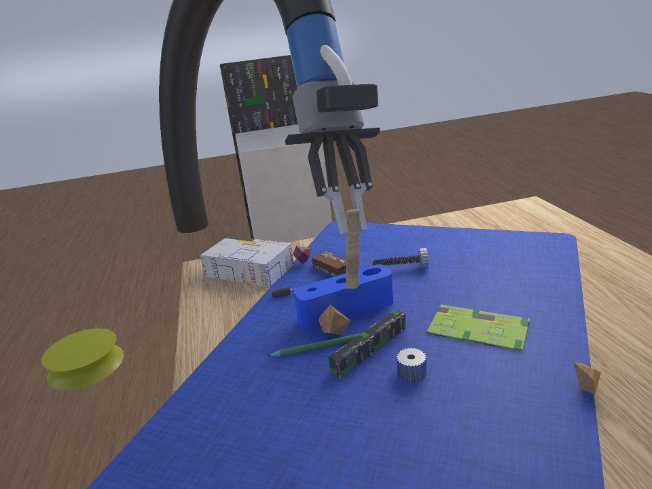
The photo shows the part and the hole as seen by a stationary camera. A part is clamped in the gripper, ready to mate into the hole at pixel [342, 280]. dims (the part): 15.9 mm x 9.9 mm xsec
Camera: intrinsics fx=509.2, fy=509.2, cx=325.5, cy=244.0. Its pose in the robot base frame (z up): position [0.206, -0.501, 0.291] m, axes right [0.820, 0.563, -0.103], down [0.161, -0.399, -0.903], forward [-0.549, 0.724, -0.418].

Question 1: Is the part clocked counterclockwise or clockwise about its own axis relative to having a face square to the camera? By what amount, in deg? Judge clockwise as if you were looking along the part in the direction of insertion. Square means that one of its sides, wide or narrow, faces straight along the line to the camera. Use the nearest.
Unclear from this view: probably between 3° counterclockwise and 37° counterclockwise. A closer look or another angle would help.
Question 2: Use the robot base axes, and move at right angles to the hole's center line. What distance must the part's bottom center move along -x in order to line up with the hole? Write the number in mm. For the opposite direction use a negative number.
25
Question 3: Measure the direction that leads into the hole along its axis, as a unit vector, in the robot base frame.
[0.00, 0.00, -1.00]
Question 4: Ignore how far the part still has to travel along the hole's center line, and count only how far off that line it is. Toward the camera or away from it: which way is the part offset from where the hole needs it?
Toward
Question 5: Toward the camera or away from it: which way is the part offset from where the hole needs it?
Toward
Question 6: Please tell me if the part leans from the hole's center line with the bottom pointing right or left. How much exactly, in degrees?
5° left
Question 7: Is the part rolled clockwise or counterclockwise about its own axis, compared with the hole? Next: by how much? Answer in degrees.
Can't tell exactly from this view: probably between 9° clockwise and 26° counterclockwise. I'd look again from closer, or from another side.
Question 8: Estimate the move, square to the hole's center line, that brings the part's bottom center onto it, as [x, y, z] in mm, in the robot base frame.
[-24.6, 15.8, 0.0]
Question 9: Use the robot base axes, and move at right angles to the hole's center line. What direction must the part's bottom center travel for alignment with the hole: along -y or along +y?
+y
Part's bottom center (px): (352, 287)
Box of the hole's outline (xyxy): [335, 277, 349, 283]
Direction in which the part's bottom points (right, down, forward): [0.01, 0.93, 0.38]
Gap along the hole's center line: 5 mm
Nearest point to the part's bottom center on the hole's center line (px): (342, 277)
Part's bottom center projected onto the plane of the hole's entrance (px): (352, 290)
